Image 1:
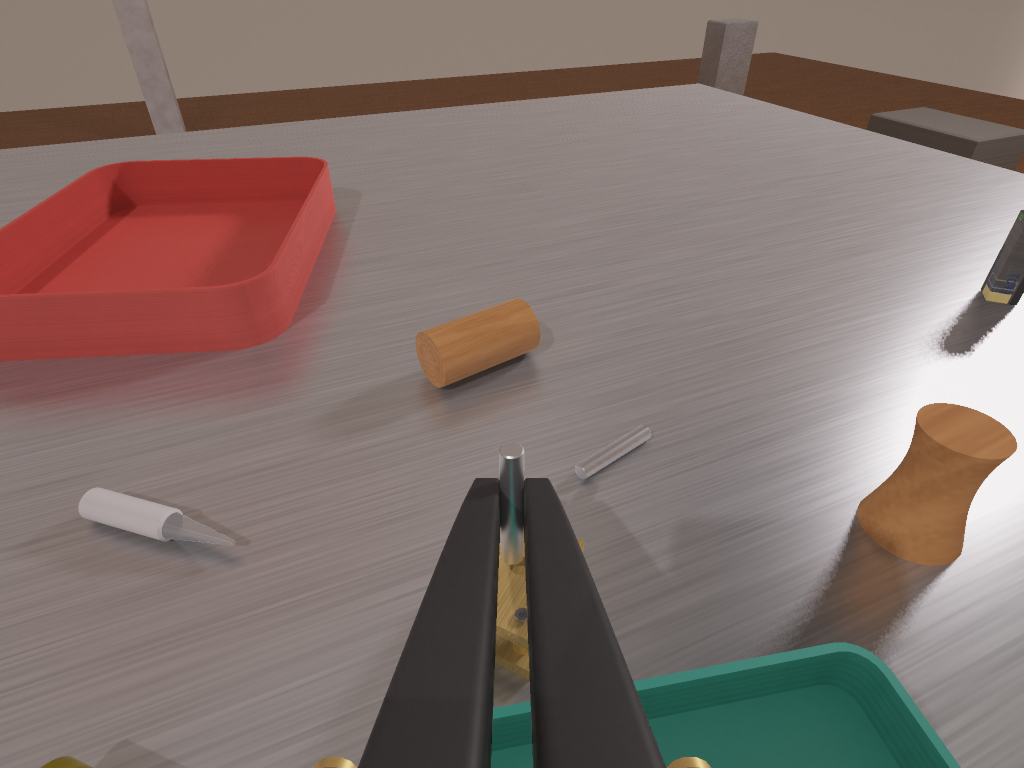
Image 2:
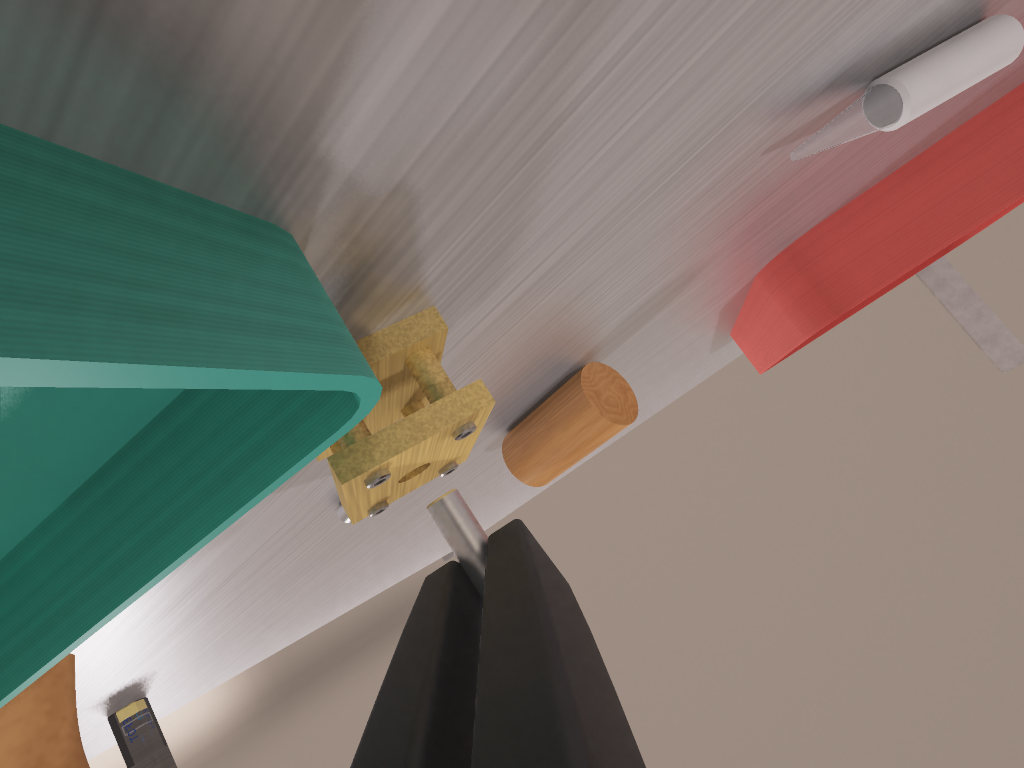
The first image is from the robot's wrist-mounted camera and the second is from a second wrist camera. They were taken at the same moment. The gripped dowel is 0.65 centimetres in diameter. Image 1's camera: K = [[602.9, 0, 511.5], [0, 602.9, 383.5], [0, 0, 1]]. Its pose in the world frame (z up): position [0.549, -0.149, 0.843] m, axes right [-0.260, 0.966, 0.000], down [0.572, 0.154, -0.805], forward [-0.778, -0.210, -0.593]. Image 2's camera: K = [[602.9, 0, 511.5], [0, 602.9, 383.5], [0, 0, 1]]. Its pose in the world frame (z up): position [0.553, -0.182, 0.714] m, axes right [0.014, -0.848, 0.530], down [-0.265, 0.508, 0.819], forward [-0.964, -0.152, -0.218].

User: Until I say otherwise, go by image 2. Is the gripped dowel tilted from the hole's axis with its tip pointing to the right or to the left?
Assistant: Left

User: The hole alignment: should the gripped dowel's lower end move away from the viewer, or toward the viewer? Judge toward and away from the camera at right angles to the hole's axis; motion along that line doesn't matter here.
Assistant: Away

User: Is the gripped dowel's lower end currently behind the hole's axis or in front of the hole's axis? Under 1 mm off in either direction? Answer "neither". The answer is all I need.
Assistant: In front

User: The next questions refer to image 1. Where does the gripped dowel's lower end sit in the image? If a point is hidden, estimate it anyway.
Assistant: (512, 556)

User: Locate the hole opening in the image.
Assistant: (521, 565)

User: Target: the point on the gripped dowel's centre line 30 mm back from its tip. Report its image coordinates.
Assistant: (511, 475)

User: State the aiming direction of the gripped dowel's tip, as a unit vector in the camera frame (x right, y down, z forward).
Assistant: [0.01, 0.86, 0.51]

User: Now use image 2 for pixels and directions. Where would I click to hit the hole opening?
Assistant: (414, 473)

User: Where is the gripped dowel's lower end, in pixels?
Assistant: (440, 497)

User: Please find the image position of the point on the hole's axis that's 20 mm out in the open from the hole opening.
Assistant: (470, 569)

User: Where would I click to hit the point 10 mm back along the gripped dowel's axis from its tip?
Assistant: (471, 545)

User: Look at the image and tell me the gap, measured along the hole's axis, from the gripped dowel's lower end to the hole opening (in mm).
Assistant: 6.7 mm

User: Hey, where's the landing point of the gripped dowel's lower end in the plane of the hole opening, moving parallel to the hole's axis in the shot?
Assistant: (421, 465)

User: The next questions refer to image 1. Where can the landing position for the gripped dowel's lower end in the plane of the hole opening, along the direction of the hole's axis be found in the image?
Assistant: (512, 571)

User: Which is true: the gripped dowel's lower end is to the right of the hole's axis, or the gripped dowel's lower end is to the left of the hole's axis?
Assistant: Left

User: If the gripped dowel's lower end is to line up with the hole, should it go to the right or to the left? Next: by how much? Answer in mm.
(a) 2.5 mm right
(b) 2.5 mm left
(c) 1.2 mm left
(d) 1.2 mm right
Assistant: a
